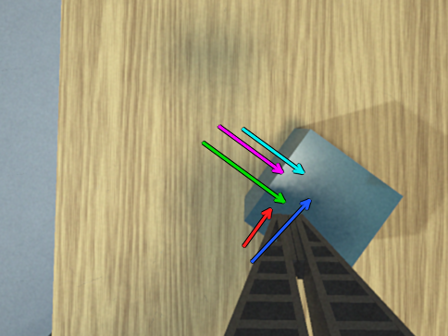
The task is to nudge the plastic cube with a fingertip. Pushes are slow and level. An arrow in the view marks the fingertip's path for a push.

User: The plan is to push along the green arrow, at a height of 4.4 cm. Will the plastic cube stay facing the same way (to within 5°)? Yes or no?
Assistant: No
